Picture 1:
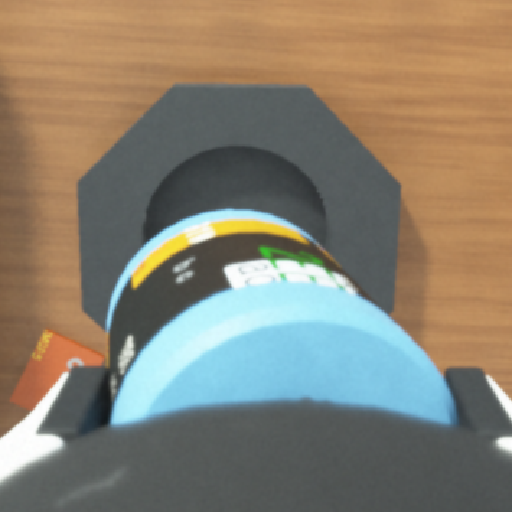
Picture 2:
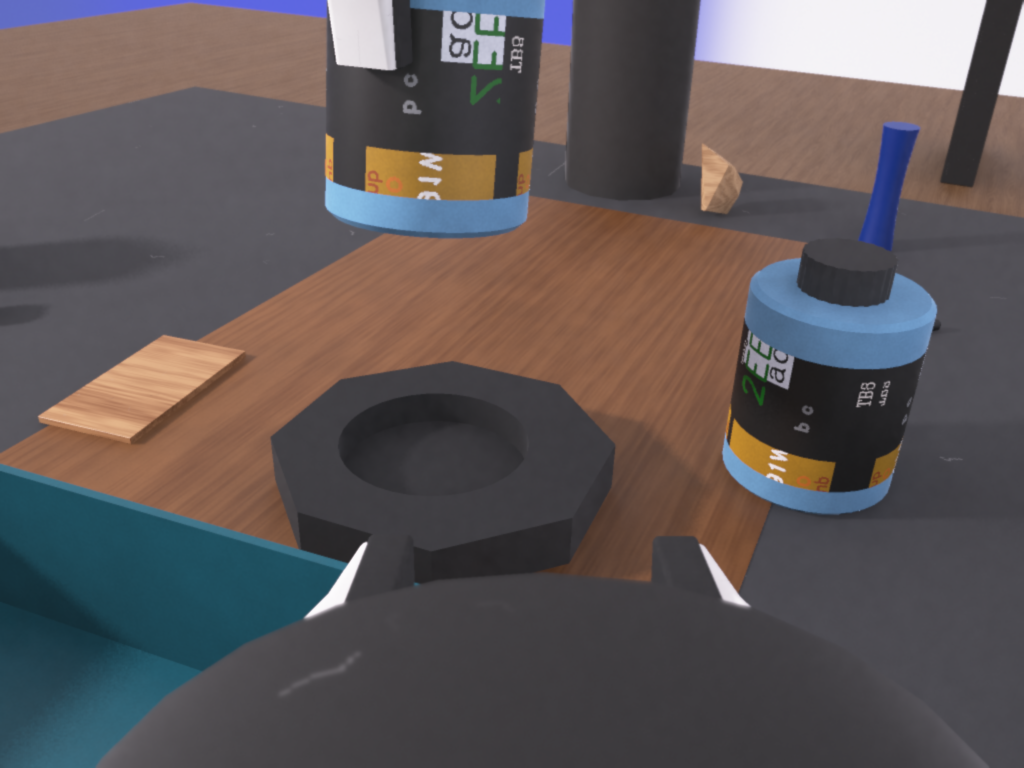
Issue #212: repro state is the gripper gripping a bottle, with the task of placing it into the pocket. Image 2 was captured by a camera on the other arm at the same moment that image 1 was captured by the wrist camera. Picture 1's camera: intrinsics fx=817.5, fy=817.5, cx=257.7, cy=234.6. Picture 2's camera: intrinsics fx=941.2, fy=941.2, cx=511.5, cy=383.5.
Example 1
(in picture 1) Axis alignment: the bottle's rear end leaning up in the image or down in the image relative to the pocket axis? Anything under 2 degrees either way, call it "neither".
neither

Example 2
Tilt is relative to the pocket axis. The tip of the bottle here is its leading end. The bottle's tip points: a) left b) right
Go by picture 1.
a

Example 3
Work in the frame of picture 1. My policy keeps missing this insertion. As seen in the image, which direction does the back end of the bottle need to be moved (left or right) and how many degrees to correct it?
Left, 8 degrees
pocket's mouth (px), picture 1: (237, 239)
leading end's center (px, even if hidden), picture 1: (229, 325)
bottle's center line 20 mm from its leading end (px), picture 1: (242, 357)
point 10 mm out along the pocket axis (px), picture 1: (237, 247)
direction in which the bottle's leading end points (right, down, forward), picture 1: [-0.18, -0.25, 0.95]
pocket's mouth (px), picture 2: (434, 440)
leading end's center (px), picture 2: (427, 216)
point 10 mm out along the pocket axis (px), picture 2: (433, 415)
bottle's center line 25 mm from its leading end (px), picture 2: (431, 129)
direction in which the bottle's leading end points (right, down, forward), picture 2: [-0.08, 0.93, 0.37]
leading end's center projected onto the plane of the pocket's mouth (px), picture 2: (430, 445)
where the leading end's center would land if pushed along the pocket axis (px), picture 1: (227, 240)
